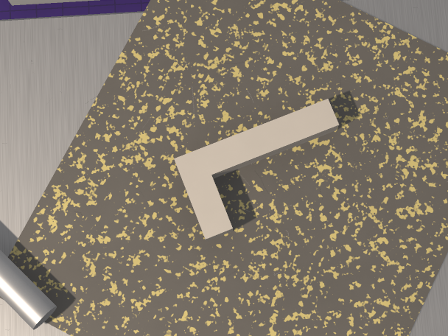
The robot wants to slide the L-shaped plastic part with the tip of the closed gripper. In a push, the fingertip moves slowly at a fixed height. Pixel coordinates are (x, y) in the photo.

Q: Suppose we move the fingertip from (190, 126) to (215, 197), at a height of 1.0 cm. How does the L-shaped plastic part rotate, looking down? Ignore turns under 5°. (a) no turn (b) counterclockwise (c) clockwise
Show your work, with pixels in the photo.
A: In the photo, it goes mostly down.
The center of mass is at (244, 160).
The push's line passes left of the center of mass.
Pushing down, left of the center of mass, turns it counterclockwise.
Answer: b
